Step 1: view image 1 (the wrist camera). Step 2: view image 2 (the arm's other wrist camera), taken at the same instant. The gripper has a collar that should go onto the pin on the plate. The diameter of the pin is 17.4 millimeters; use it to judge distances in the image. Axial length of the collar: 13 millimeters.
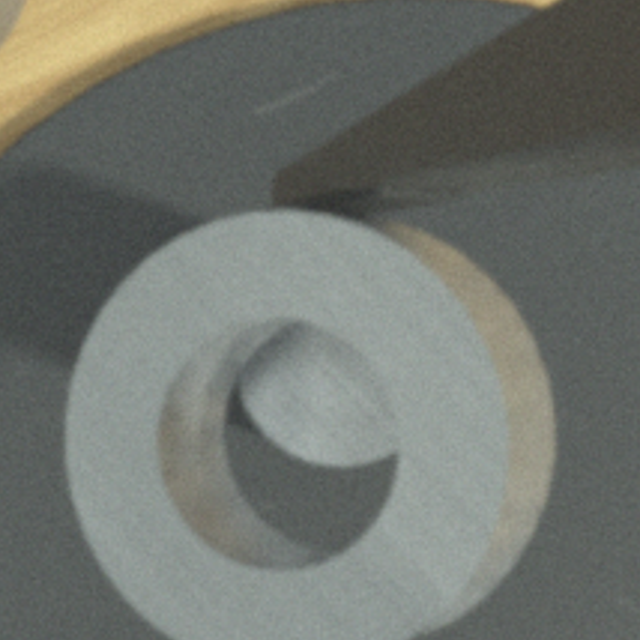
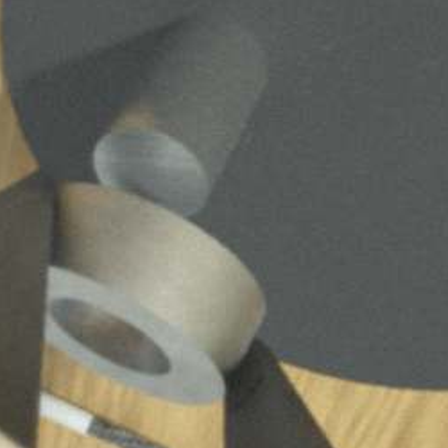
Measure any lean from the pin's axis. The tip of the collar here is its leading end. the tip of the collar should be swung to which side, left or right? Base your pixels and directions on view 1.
left
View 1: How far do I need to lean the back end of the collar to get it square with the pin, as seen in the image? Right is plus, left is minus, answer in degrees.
17°
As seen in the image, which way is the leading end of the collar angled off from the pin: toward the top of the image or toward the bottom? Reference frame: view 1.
top
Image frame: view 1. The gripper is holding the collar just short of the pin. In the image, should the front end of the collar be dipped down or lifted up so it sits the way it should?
down
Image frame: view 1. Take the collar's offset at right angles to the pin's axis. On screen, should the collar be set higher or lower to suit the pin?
higher
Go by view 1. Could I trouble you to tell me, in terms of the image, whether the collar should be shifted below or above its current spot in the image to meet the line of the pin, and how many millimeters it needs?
Above, 6 mm
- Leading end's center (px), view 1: [334, 433]
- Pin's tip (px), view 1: [341, 362]
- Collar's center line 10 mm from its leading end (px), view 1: [289, 442]
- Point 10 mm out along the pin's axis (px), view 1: [336, 357]
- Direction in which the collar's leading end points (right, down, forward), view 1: [0.52, -0.07, 0.85]
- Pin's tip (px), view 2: [150, 175]
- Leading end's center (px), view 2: [152, 258]
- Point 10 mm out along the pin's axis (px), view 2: [123, 222]
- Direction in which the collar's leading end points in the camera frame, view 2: [0.46, -0.80, 0.38]
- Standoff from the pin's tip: 12 mm
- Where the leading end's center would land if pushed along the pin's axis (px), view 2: [182, 201]
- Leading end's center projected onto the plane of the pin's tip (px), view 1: [340, 434]
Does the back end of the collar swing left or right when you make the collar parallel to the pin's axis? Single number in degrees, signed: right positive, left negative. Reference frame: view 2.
1
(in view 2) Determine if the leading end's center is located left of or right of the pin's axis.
Right
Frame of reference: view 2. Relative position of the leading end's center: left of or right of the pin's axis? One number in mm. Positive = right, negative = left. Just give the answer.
6
